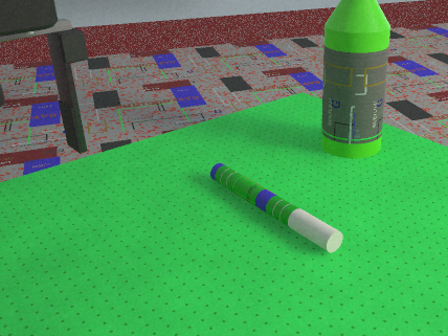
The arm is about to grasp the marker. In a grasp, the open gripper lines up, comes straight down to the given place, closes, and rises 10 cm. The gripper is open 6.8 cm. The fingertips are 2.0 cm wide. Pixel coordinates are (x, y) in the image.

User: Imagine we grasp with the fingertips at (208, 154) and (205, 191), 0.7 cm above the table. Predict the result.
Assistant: A finger catches its edge, and pushes it aside.
